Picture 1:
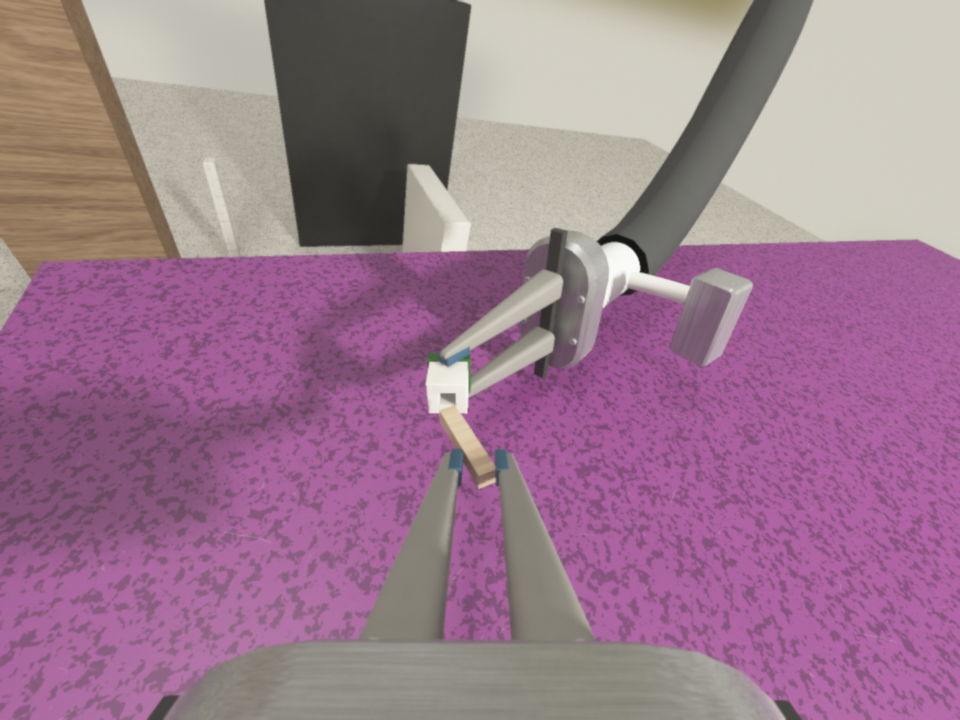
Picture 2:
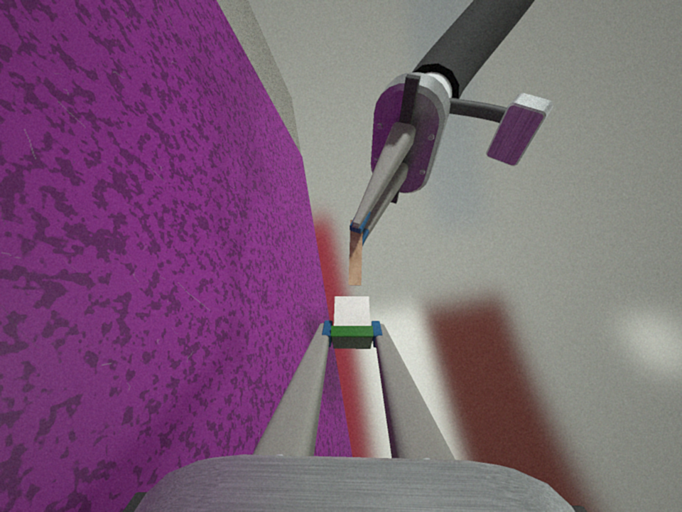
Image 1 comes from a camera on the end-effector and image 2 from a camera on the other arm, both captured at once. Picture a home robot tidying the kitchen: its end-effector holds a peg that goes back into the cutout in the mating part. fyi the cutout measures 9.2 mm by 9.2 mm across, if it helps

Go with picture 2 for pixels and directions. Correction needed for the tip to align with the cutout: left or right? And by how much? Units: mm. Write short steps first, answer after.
Tip at [354, 285], cutout at [351, 303]
Gap along the axis ≈ 12.5 mm
Pushed straight in, it lands at [355, 302]
Its miss has a component of 3.2 px right
Scale that way ≈ 1.56 px/mm
Offset = 3.2 / 1.56 = 2.1 mm
Answer: left, 2.1 mm

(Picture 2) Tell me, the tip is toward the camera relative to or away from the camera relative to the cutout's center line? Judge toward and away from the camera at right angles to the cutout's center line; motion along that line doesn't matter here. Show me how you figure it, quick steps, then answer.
Picture 2: tip at [354, 285], cutout at [351, 303]
Picture 1: tip at [447, 413], cutout at [447, 399]
Let g be the gap along the axis, d the offset away from picture 2's camera, and s the offset to the right in picture 2
s ≈ 2.1 mm
In picture 2 it looks 11.8 mm out along the axis: 0.91 g - 0.42 d = 11.8
In picture 1 it looks 0.9 mm across the axis (right is positive): -0.99 d - 0.11 s = 0.9
Solving: g = 12.4 mm, d = -1.1 mm
Answer: toward

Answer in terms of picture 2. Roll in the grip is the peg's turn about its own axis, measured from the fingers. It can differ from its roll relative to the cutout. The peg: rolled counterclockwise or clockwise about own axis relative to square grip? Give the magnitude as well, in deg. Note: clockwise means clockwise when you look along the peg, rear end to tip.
clockwise, 1°

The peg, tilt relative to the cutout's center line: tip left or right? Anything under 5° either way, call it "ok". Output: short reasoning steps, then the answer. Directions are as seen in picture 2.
Tip at [354, 285]
30 mm back along its center line: [356, 241]
If it were straight, that would be at [354, 248]
The difference has a component of 1.5 px right
At about 1.42 px/mm, that's 1.5 / 1.42 = 1.1 mm
Its rear end leans asin(1.1 / 30) = 2° that way, so its tip points left
Answer: ok

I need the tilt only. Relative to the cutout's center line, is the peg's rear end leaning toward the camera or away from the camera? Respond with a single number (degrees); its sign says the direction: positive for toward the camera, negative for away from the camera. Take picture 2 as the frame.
27
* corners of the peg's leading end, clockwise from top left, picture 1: [439, 410], [455, 405], [455, 417], [439, 422]
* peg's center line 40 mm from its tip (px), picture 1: [483, 472]
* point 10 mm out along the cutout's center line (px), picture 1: [445, 413]
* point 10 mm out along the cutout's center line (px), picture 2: [351, 289]
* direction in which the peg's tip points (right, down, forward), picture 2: [-0.03, 0.99, -0.13]
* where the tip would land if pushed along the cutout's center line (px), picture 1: [449, 396]

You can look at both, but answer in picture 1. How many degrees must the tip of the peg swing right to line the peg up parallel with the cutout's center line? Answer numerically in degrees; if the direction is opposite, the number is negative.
26

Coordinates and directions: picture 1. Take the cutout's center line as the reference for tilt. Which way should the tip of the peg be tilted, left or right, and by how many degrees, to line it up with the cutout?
Right, 26 degrees
